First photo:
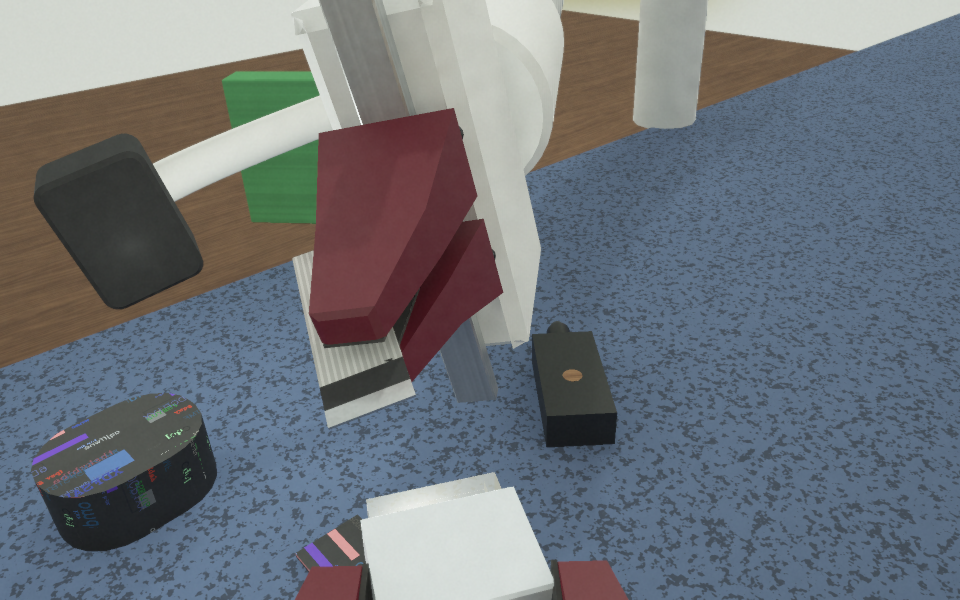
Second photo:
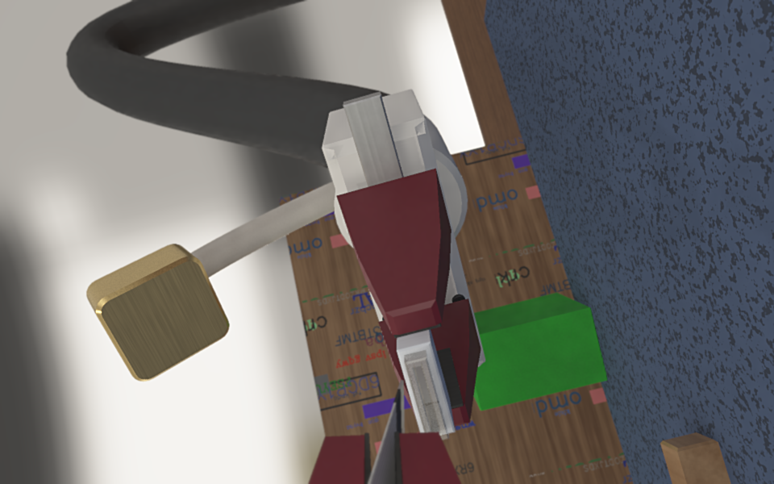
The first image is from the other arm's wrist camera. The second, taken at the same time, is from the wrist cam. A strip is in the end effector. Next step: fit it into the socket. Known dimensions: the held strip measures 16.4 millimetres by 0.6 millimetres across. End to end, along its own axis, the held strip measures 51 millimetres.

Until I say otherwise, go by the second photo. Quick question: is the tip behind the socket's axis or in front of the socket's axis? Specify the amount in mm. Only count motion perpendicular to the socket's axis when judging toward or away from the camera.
in front, 5.4 mm

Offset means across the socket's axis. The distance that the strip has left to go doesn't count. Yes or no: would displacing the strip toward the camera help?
No

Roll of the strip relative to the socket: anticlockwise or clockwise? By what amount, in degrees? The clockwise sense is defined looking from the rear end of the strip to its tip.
clockwise, 14°

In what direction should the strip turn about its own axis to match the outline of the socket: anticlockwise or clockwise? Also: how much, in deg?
anticlockwise, 14°
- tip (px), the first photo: (372, 412)
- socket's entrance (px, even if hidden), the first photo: (431, 495)
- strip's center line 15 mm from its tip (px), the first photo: (356, 354)
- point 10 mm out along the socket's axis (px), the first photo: (418, 452)
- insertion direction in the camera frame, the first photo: [0.28, 0.53, -0.80]
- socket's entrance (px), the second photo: (427, 401)
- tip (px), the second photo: (402, 417)
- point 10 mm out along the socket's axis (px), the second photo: (429, 422)
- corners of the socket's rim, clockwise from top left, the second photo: (413, 368), (421, 366), (440, 434), (432, 436)
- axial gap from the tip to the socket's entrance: 17.8 mm
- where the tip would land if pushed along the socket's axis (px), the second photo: (402, 381)
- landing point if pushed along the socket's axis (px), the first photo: (390, 485)

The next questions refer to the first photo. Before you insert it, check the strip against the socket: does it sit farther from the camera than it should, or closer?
Closer
